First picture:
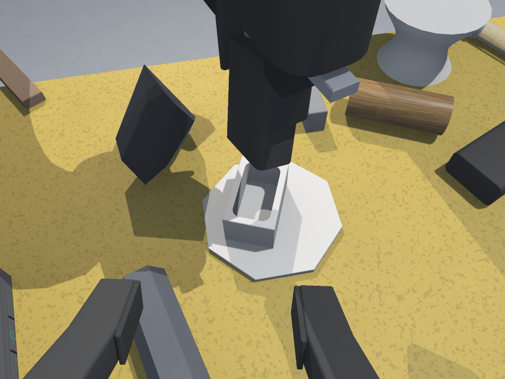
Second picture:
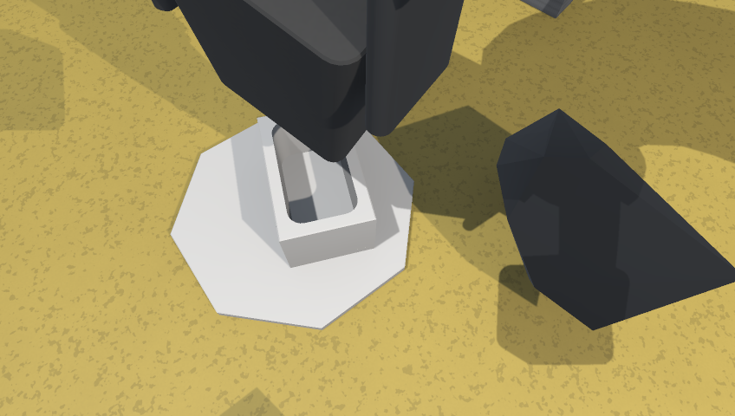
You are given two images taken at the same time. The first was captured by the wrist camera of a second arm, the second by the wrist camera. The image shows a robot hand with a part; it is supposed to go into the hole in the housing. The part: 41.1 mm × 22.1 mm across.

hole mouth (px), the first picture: x=257, y=190
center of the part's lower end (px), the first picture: x=257, y=149
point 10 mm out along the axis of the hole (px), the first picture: x=257, y=181
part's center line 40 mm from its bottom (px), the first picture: x=263, y=81
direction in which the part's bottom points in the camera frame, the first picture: [-0.07, 0.80, 0.59]
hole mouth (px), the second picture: x=313, y=164
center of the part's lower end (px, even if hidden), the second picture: x=300, y=91
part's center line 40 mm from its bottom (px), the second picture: x=286, y=2
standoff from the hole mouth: 39 mm
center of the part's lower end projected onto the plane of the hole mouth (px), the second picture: x=314, y=169
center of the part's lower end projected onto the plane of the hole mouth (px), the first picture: x=257, y=187

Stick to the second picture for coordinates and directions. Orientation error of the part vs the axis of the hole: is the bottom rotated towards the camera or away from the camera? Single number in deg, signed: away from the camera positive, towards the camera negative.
20

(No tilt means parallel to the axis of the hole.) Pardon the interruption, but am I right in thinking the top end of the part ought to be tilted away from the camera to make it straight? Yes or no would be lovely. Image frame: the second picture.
Yes

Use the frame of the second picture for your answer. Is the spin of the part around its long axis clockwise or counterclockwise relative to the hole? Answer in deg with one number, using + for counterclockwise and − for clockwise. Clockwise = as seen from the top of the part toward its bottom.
40

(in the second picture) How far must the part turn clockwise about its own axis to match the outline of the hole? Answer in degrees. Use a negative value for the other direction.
40

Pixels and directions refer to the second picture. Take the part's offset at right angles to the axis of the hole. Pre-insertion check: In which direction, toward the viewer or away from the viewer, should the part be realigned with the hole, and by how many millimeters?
Away from the viewer, 2 mm

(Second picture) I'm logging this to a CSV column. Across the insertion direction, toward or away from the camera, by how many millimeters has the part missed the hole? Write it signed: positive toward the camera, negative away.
2

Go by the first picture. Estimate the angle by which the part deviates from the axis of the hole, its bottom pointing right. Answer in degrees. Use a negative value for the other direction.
-4

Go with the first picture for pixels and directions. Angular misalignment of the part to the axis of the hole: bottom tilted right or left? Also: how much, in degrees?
left, 4 degrees

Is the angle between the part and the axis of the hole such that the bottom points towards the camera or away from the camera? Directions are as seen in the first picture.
towards

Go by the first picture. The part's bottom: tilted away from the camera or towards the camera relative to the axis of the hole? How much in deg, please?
towards, 19 degrees
